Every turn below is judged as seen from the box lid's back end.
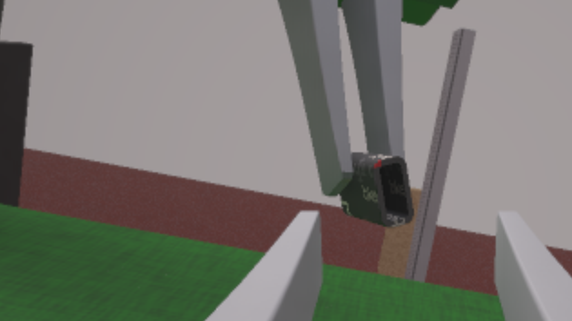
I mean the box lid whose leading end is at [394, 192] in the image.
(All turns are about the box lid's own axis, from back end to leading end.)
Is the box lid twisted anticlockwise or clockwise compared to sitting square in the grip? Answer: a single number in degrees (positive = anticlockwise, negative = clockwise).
-17.4

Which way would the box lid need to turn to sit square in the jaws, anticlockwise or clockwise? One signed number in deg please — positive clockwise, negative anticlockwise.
-17.4
